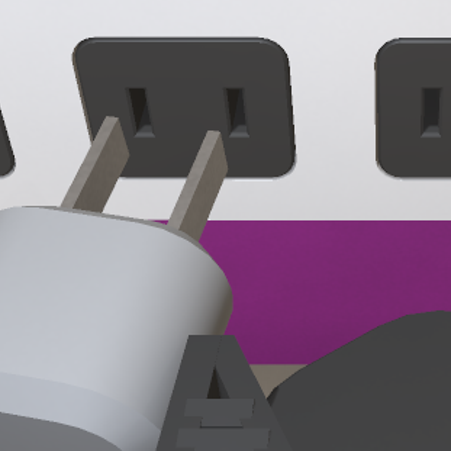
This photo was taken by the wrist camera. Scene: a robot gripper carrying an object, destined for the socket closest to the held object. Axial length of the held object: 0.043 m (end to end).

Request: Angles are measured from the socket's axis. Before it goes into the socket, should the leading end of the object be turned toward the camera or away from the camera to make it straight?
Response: away

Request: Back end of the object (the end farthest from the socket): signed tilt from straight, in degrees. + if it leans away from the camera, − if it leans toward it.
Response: 13.4°

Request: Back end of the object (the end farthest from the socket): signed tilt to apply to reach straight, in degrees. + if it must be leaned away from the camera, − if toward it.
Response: -13.4°

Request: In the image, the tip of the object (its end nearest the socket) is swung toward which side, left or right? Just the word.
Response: right

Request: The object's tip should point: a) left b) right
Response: a

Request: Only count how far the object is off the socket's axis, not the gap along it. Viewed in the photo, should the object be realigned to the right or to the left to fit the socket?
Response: Right

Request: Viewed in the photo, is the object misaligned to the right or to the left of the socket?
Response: Left

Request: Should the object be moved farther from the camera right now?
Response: Yes

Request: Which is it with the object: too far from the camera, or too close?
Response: Too close to the camera, 4.5 mm.
